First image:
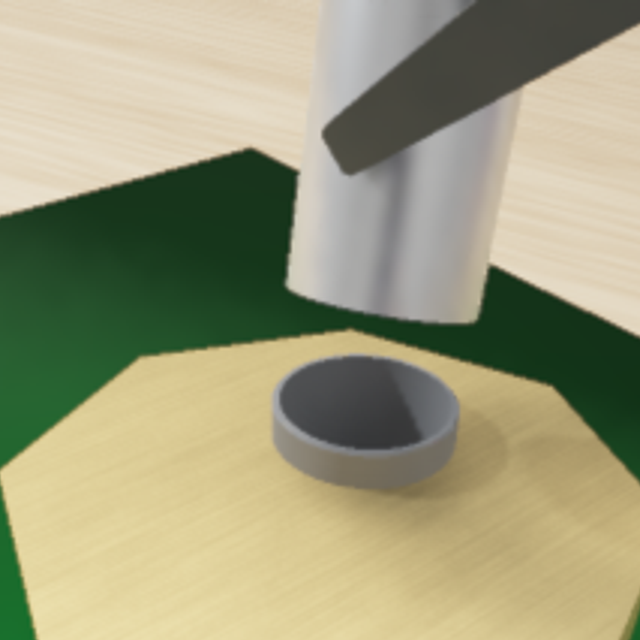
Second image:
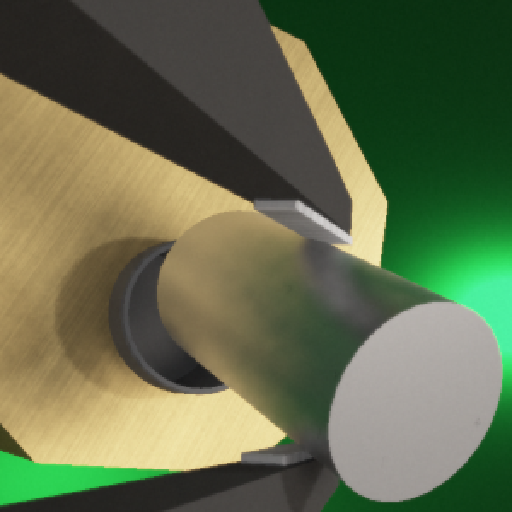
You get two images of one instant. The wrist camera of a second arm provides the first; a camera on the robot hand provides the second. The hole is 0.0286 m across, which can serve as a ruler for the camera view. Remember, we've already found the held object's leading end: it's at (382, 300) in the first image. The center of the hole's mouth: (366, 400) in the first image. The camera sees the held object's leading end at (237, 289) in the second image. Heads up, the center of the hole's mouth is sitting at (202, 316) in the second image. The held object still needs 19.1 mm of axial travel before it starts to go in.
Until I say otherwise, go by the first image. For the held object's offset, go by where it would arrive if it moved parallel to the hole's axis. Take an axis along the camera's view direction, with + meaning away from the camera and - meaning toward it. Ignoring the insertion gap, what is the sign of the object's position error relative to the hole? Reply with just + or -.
-
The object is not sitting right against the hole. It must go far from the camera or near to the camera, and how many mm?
Far from the camera, by 4.7 mm.
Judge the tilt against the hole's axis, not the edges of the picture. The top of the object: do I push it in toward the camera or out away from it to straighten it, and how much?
In toward the camera, 18 degrees
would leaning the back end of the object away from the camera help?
no
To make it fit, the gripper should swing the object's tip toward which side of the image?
Right
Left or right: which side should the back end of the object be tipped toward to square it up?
Left
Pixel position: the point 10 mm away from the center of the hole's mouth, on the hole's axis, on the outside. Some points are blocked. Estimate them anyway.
(370, 342)
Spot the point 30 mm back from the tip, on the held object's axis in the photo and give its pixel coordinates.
(420, 60)
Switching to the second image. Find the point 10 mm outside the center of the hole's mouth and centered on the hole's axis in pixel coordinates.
(226, 315)
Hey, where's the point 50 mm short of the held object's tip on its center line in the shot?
(401, 391)
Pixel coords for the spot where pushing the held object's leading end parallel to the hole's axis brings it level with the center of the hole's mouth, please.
(190, 294)
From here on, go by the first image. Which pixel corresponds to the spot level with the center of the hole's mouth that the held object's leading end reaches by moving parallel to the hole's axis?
(373, 416)
